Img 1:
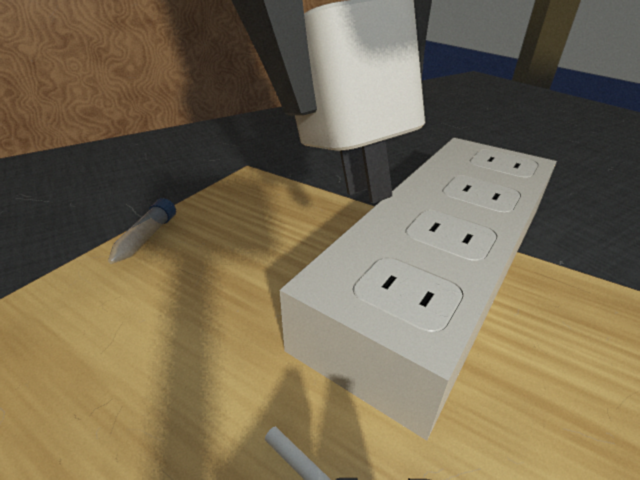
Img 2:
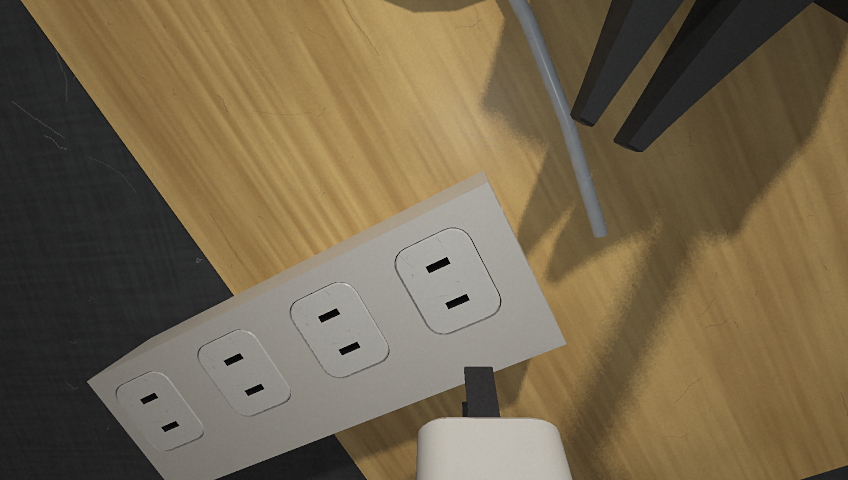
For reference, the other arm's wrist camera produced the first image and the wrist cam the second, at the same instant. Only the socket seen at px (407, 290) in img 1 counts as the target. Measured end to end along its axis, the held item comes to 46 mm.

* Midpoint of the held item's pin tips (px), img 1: (369, 195)
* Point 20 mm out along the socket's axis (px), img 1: (417, 238)
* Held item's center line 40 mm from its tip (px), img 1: (344, 40)
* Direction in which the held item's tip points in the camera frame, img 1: [0.20, 0.90, 0.39]
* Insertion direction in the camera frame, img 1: [0.00, 0.80, 0.60]
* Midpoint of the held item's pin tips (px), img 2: (476, 385)
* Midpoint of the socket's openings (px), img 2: (447, 283)
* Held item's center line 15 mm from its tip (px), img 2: (483, 448)
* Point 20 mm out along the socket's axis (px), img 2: (443, 314)
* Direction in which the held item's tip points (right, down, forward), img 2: [0.02, -0.55, 0.84]
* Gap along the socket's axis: 2.9 cm
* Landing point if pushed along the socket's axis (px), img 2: (474, 326)
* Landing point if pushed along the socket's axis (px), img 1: (362, 272)
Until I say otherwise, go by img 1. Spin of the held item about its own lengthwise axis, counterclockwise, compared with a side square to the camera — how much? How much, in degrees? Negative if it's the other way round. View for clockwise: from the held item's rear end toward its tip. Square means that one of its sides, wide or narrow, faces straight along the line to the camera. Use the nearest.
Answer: 29
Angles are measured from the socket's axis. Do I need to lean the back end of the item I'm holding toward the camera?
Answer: Yes.
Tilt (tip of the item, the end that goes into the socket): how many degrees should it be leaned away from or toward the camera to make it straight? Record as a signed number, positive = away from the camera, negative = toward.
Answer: 10°
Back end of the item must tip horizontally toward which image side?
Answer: Right
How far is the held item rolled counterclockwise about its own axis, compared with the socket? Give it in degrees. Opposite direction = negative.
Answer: -28
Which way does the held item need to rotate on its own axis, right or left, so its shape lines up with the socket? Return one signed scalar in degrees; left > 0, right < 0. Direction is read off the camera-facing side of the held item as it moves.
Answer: -28
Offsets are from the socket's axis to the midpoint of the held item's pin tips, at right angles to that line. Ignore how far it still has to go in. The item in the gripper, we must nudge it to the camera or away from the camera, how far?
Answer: To the camera, 5 mm.
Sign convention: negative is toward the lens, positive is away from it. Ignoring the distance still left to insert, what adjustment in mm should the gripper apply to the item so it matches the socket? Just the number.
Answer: -5
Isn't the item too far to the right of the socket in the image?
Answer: No
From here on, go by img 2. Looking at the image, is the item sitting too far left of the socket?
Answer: No
